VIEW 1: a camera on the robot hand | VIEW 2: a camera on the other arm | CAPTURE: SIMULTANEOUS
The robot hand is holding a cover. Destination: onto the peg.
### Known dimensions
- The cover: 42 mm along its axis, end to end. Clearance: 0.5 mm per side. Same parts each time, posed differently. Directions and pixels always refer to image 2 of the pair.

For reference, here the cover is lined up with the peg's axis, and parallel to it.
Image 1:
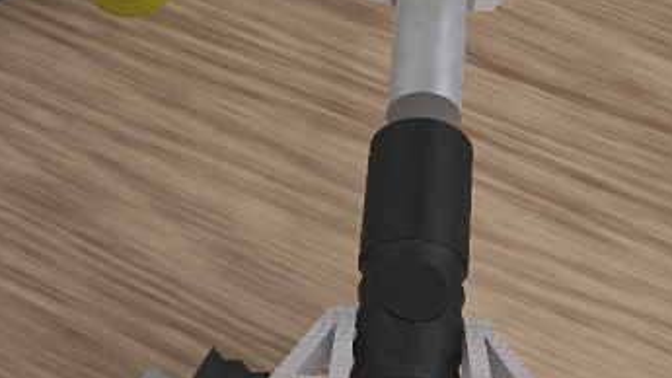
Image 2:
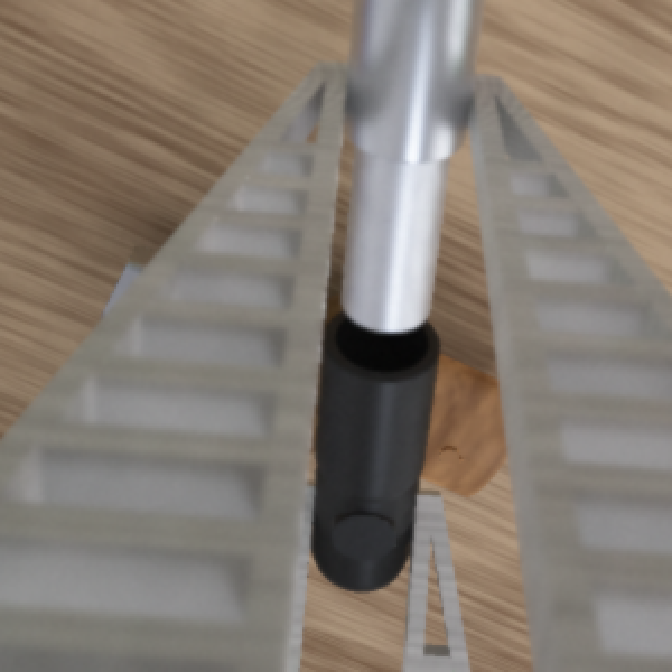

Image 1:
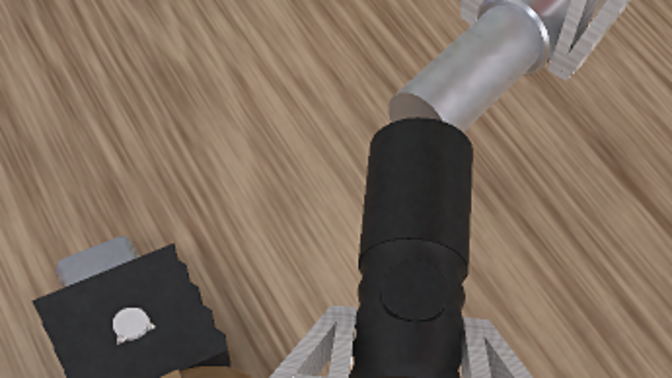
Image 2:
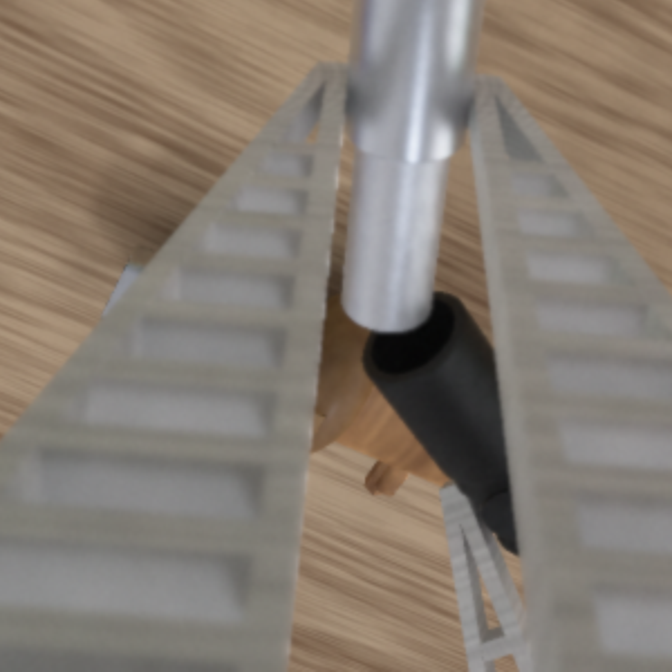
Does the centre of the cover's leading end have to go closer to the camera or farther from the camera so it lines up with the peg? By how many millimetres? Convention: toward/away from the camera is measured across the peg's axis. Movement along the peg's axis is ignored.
1 mm farther

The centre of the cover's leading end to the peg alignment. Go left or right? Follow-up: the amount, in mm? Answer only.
4 mm left

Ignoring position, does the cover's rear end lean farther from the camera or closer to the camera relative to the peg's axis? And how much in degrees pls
6° farther

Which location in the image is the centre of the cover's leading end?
(412, 335)

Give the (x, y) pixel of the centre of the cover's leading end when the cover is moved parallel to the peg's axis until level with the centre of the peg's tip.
(415, 309)

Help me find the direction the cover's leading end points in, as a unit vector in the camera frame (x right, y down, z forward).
[-0.50, -0.76, -0.42]

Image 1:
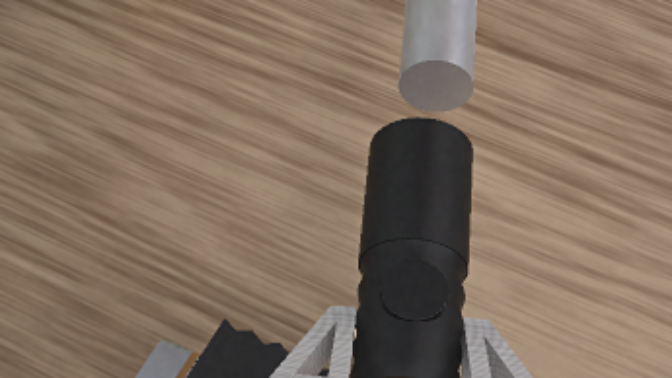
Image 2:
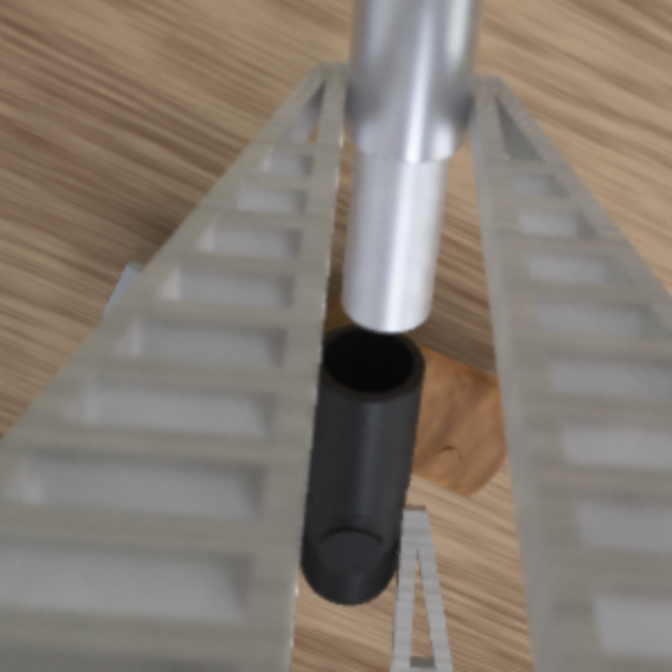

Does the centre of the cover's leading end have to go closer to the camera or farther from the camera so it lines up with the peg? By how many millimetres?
1 mm closer

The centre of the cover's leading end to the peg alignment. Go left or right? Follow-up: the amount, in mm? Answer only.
2 mm right

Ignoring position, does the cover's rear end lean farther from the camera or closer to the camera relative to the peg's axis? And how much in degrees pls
0°

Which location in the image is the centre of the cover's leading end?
(368, 360)

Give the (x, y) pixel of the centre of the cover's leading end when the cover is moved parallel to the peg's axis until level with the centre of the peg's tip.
(375, 293)

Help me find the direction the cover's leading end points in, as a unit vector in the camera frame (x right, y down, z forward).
[0.08, -0.89, -0.45]

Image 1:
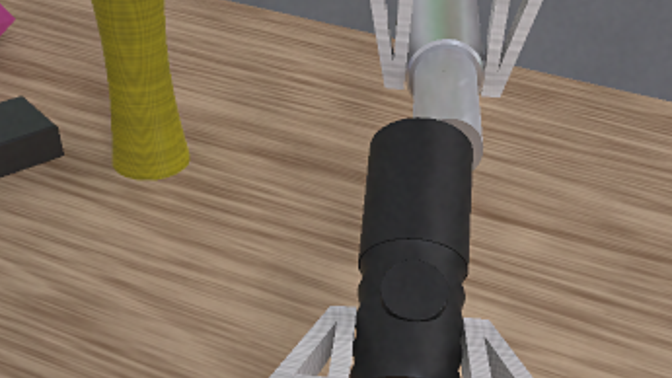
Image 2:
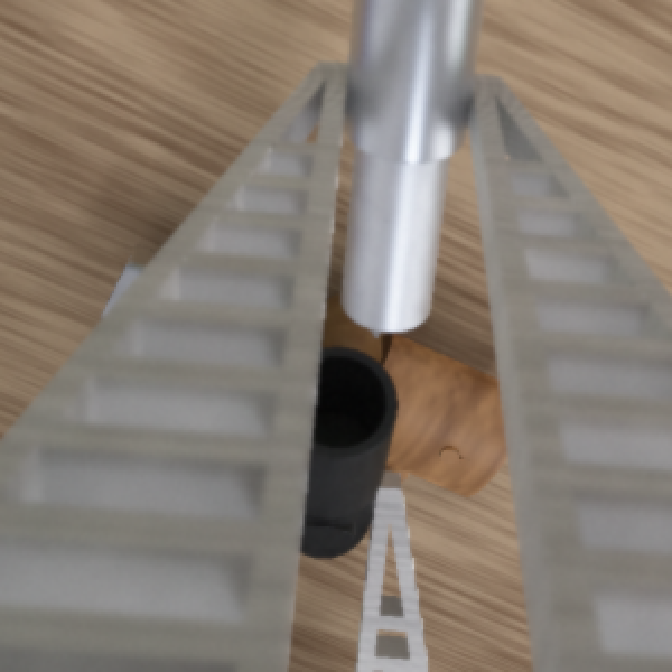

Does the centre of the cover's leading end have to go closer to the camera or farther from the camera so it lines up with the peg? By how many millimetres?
7 mm farther

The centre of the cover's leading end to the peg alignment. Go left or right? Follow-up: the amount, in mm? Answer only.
5 mm right

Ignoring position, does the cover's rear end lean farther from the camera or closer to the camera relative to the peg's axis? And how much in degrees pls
21° farther

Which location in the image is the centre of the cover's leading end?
(338, 400)

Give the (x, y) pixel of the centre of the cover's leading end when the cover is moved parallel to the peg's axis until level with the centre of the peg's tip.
(344, 331)

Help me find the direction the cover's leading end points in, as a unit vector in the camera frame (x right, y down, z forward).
[0.08, -0.66, -0.74]
